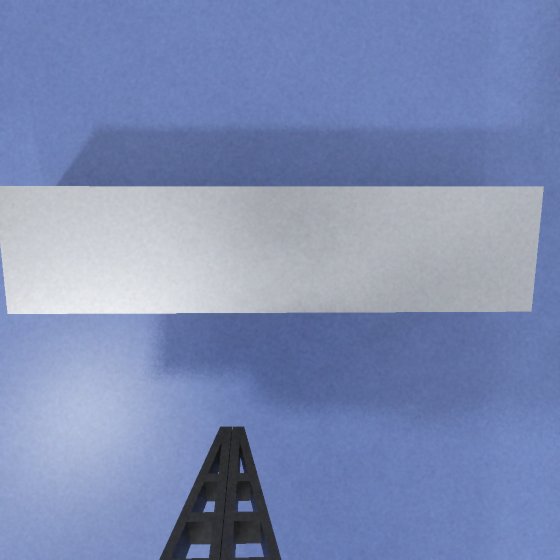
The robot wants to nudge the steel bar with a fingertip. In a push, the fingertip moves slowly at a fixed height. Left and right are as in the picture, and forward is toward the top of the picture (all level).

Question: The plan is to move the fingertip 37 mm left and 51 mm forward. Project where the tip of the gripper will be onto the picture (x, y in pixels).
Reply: [71, 236]

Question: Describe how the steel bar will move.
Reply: It slides, and turns clockwise by about 15° (seen from above).
